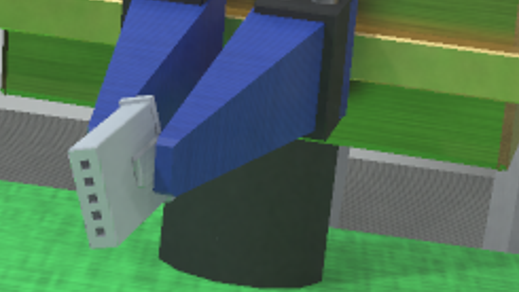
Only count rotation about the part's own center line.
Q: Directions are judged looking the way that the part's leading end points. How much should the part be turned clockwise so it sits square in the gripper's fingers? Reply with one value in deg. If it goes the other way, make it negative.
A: -16

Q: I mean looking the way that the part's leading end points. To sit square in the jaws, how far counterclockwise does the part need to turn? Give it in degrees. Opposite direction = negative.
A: 16

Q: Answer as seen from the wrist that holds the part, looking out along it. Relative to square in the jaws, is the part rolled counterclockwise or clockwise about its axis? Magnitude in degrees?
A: Clockwise, 16 degrees

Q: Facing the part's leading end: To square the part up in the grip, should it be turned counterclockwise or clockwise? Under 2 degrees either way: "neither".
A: Clockwise
